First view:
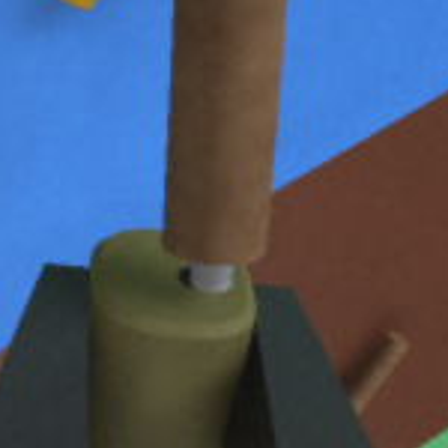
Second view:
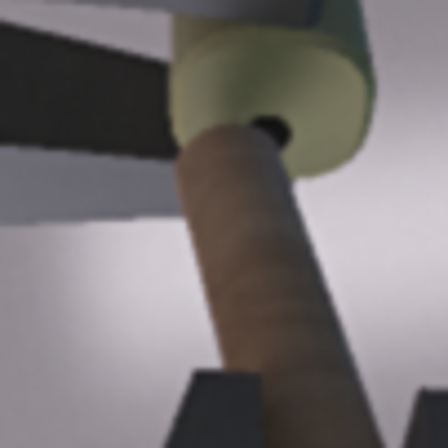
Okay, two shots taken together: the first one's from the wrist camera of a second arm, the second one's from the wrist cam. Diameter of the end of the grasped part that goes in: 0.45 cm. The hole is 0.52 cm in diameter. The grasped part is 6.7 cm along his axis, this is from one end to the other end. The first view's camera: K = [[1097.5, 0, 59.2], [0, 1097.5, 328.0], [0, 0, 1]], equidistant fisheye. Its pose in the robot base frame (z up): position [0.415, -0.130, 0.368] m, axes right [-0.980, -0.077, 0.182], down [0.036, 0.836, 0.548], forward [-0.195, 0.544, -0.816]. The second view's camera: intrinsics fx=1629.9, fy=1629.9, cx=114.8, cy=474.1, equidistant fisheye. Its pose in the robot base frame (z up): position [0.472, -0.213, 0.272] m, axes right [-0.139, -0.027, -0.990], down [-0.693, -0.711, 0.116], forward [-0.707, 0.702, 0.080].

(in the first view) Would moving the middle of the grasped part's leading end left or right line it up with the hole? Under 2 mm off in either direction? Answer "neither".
neither
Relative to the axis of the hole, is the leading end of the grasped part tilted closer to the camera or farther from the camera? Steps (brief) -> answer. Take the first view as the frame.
If it were straight, the grasped part would be seen about 58° from end-on
It's seen about 64° from end-on
Its back end leans 64 - 58 = 6° farther from the camera, so its leading end points closer to the camera
Answer: closer
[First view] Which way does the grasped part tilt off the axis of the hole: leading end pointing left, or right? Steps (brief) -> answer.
Leading end at [210, 283]
30 mm back along its center line: [229, 14]
If it were straight, that would be at [262, 28]
The difference has a component of 35.4 px left
At about 10.16 px/mm, that's 35.4 / 10.16 = 3.5 mm
Its back end leans asin(3.5 / 30) = 7° that way, so its leading end points right
Answer: right
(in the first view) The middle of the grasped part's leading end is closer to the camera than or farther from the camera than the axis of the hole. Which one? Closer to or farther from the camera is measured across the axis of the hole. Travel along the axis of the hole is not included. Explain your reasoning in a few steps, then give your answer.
The first view: leading end at [210, 283], hole at [200, 277]
The second view: leading end at [221, 147], hole at [267, 134]
Let g be the gap along the axis, d the offset away from the first view's camera, and s the offset to the right in the first view
s ≈ 1.3 mm
In the first view it looks -0.4 mm out along the axis: 0.85 g + 0.53 d = -0.4
In the second view it looks -5.0 mm across the axis (right is positive): 0.93 d - 0.38 s = -5.0
Solving: g = 2.6 mm, d = -4.8 mm
Answer: closer
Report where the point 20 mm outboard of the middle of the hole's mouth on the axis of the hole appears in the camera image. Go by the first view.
[231, 121]
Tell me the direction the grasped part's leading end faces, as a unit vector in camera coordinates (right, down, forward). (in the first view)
[-0.01, 0.88, 0.48]
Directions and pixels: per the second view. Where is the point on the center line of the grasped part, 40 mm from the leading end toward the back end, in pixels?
[293, 380]
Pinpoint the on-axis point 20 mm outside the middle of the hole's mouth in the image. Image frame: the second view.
[276, 251]
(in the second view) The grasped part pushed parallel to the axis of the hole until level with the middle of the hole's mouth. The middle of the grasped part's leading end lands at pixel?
[220, 133]
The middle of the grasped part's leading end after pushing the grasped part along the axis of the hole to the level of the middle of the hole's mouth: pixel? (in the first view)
[206, 303]
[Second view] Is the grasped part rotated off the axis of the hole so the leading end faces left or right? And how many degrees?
left, 8°
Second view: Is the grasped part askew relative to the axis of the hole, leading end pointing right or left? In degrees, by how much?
left, 8°
